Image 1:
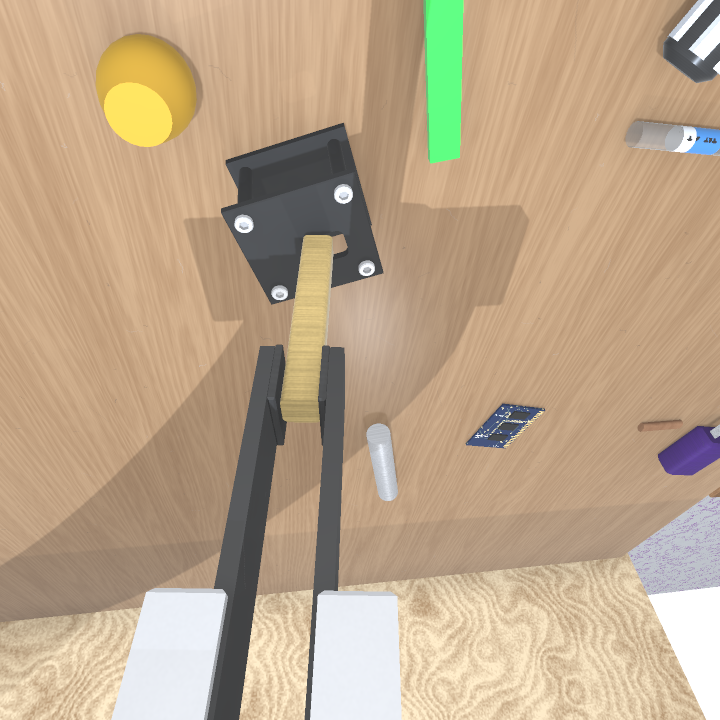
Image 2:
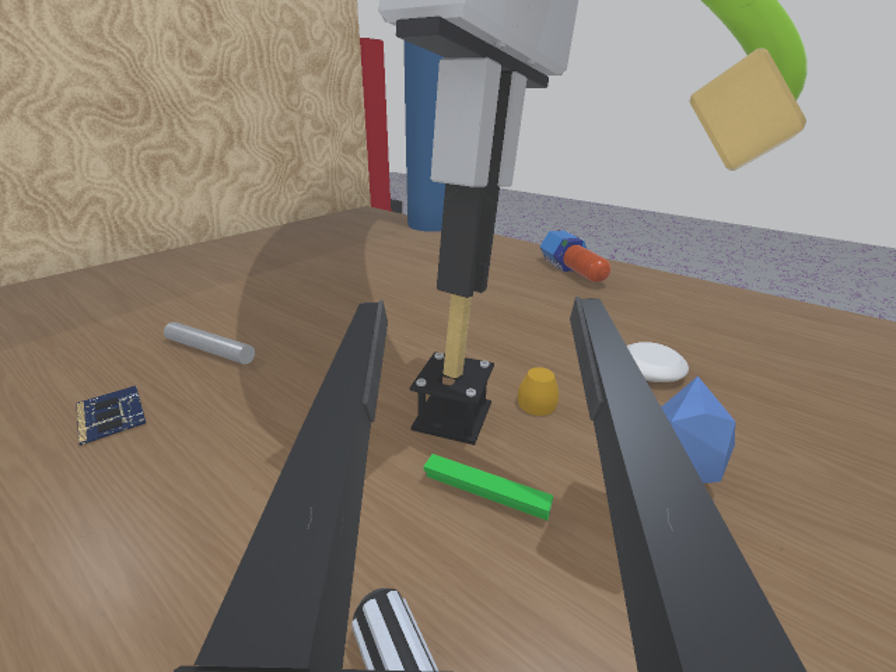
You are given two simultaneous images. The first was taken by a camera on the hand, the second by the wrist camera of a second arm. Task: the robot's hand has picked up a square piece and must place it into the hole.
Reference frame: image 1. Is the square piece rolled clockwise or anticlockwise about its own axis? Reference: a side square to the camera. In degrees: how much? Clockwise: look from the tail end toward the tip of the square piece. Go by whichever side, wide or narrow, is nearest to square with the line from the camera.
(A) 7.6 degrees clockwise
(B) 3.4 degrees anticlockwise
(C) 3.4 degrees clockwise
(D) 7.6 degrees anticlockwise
D

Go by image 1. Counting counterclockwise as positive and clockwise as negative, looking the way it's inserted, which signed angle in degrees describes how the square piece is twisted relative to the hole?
-15.1°

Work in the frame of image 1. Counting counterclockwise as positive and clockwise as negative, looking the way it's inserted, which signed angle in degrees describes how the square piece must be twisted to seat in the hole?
15.1°

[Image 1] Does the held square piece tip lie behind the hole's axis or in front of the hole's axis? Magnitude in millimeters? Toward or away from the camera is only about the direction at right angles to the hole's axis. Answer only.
2.3 mm in front

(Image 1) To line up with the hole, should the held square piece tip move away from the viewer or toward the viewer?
Away

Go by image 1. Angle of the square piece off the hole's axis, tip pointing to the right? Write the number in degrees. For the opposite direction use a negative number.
+7.9
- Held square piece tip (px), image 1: (318,247)
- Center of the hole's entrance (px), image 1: (330,246)
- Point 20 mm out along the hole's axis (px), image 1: (335,284)
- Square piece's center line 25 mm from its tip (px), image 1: (313,296)
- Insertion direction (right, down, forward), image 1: [-0.13, -0.76, 0.64]
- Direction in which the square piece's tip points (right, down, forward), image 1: [0.01, -0.76, 0.65]
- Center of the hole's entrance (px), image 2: (446,379)
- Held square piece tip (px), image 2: (452,373)
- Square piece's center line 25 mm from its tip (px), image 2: (456,337)
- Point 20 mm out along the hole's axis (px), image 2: (446,351)
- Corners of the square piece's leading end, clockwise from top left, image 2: (442,373), (450,368), (463,373), (455,378)
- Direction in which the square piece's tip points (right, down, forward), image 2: [-0.09, 0.92, 0.37]
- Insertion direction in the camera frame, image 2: [-0.02, 0.88, 0.48]
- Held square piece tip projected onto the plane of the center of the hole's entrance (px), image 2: (452,376)
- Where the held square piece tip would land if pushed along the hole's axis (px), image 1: (318,242)

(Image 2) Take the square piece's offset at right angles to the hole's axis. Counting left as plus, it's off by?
-4.0 mm

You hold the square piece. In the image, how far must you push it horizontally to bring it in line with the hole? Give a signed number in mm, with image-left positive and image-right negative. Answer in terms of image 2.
+4.0 mm
